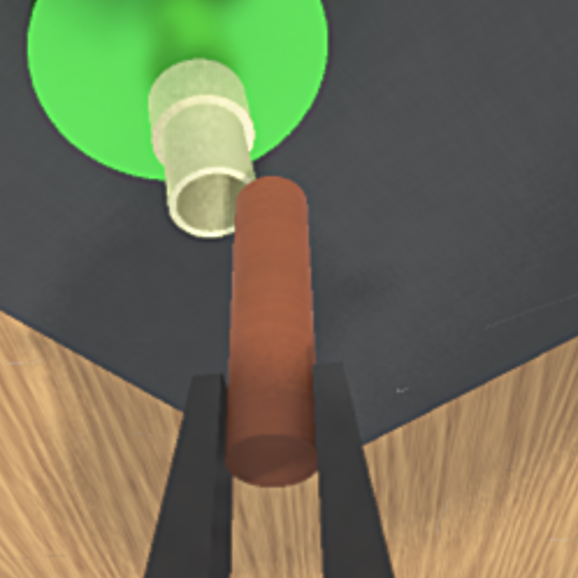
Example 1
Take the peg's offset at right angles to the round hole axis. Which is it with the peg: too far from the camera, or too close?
Too close to the camera, 3.6 mm.
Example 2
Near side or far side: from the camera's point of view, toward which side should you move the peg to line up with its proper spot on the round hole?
Far side
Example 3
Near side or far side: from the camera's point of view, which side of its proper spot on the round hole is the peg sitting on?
Near side
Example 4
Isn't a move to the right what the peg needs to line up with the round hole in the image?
No
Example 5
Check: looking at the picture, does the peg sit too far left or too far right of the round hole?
Too far right
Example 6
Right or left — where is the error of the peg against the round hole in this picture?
Right
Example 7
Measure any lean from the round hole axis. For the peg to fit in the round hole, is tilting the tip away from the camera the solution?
No
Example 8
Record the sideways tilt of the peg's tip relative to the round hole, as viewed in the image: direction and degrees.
Right, 8°
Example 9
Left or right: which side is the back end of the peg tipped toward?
Left
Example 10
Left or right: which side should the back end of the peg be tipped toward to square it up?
Right
